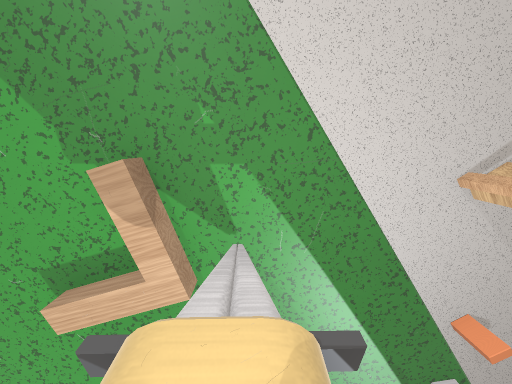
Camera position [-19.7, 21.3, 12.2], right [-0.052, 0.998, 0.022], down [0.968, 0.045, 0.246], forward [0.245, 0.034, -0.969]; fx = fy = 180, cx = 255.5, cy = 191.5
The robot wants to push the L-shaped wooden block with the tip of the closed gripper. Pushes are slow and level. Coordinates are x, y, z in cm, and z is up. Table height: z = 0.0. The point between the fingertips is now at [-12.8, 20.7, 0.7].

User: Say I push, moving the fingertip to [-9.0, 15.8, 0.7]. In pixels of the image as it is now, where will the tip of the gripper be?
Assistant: [171, 289]

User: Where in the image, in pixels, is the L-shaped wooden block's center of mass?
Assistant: [132, 264]

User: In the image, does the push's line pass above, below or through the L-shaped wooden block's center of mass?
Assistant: Below it

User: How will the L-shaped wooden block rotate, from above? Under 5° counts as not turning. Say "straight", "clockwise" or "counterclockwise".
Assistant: clockwise

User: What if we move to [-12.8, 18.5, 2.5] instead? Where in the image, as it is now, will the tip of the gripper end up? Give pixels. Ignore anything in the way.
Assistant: [200, 260]

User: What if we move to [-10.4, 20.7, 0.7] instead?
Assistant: [237, 274]
